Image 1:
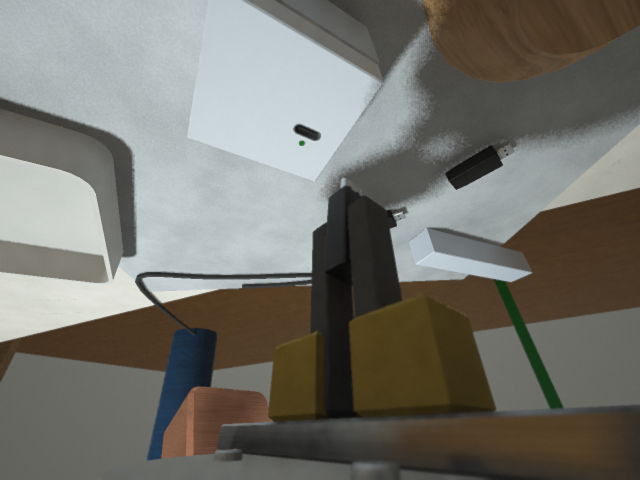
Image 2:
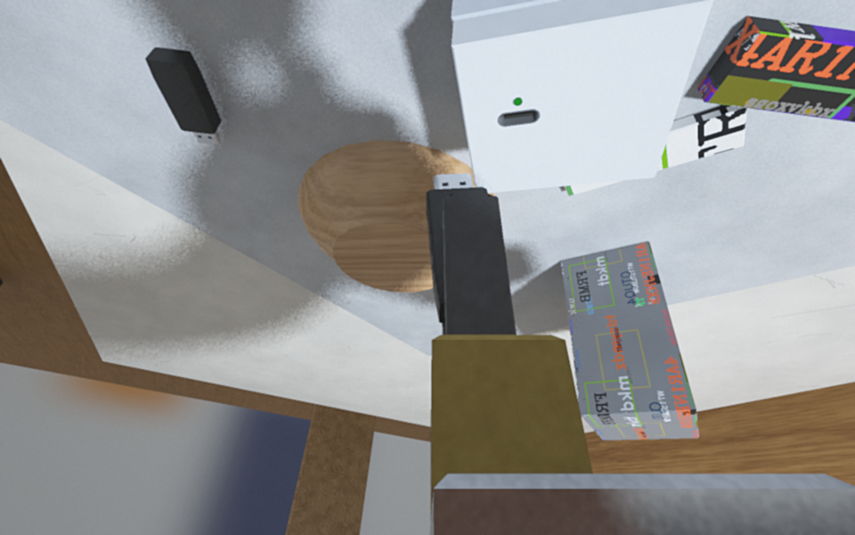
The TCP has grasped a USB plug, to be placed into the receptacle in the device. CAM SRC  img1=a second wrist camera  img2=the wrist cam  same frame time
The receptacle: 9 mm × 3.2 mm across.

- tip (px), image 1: (351, 185)
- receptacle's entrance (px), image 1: (307, 132)
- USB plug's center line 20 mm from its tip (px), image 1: (350, 234)
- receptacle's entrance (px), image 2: (518, 118)
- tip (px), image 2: (452, 177)
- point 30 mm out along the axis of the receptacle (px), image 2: (525, 217)
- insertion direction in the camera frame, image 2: [0.08, -0.83, 0.55]
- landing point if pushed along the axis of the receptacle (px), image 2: (455, 125)
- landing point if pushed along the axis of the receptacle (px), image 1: (344, 149)

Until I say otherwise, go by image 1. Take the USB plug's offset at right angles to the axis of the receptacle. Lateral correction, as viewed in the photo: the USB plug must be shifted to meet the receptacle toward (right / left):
Left

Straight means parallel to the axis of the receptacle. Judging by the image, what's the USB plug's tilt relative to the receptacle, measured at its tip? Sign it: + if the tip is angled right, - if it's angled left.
7°

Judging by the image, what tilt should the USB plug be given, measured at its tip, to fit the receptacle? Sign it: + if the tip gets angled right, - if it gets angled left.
-7°

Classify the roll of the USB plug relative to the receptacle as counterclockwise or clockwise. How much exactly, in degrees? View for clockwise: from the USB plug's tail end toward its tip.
12 degrees clockwise

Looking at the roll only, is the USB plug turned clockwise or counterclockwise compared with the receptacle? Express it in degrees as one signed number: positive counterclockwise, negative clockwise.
-12

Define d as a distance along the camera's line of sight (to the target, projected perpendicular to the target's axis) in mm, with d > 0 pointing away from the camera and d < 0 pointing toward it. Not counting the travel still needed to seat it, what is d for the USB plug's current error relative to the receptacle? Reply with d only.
8.7

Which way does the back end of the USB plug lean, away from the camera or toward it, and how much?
Toward the camera, 5 degrees.

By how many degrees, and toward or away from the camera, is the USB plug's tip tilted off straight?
5 degrees, away from the camera.

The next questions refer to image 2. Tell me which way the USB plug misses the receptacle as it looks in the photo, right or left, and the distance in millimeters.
Left, 14.7 millimeters

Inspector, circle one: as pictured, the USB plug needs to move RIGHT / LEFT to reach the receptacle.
Right

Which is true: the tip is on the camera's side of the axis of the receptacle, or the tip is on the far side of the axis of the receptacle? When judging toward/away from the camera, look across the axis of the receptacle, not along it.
far side

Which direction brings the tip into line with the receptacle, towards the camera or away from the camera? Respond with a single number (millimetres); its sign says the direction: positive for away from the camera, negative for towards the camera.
-1.2
